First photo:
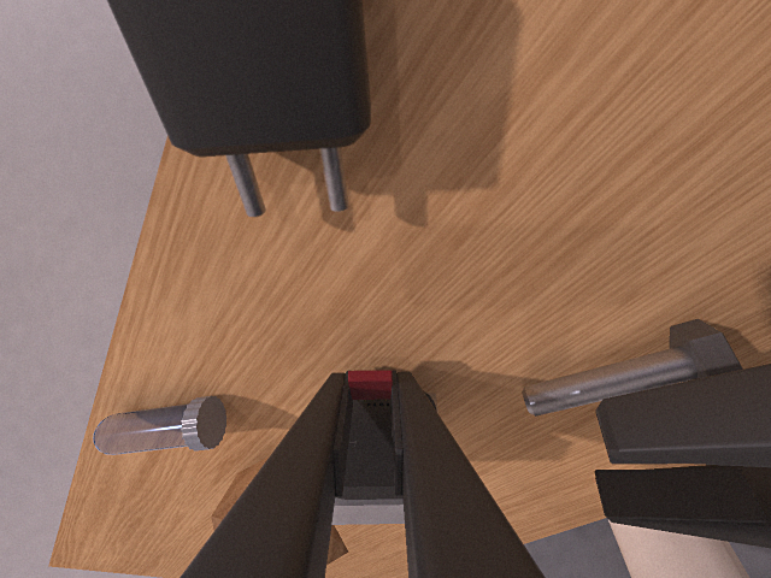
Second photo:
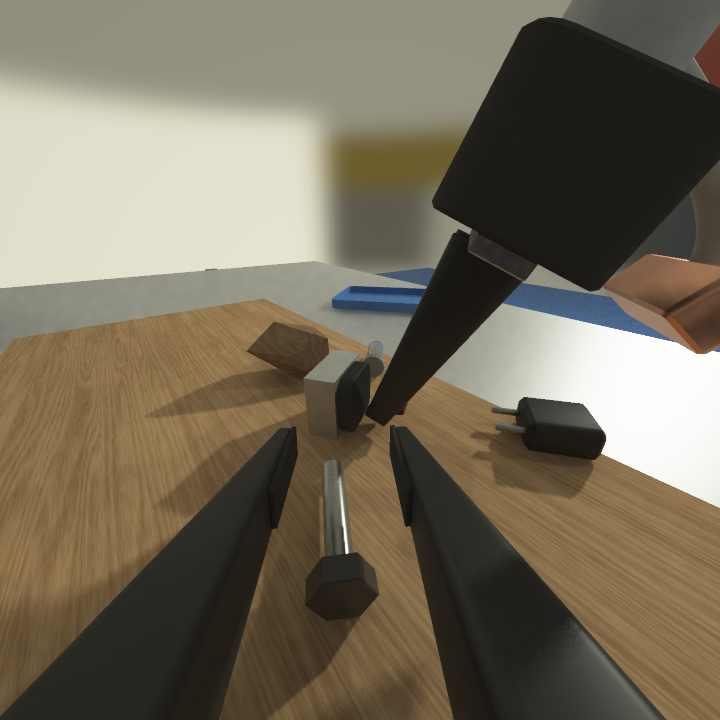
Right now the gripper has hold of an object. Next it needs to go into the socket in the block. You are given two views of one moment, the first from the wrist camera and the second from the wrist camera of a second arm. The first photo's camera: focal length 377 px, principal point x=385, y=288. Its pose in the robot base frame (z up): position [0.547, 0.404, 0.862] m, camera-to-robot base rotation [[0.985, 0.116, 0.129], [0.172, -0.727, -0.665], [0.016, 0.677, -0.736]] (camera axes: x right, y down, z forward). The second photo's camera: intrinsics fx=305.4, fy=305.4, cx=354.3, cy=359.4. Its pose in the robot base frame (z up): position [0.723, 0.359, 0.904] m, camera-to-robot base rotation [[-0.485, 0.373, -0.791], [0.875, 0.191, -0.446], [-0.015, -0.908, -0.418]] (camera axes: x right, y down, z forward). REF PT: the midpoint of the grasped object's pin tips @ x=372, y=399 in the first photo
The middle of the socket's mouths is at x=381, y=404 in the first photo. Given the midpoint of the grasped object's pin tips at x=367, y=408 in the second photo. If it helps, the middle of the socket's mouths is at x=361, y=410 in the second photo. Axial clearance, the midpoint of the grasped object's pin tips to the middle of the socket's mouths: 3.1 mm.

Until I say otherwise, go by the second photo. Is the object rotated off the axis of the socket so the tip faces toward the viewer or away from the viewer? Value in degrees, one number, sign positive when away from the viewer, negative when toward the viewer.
9

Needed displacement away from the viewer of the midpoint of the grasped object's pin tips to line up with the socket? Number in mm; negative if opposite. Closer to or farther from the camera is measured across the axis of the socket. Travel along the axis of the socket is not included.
-3

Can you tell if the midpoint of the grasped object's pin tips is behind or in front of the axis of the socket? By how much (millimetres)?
behind, 3 mm

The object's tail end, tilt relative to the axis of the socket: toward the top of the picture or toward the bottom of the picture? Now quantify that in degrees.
up, 12°

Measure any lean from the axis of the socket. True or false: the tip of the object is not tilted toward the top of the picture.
True
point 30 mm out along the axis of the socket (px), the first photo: x=381, y=355
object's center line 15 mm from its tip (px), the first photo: x=371, y=387
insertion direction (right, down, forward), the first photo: [0.00, 0.74, 0.68]
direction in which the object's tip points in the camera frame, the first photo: [-0.01, 0.53, 0.85]
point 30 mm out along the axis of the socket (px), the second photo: x=405, y=418
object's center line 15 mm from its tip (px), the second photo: x=387, y=407
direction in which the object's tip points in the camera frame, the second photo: [-0.91, 0.12, 0.40]
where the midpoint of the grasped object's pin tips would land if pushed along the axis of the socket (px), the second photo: x=362, y=408
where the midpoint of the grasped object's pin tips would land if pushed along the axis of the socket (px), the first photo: x=372, y=404
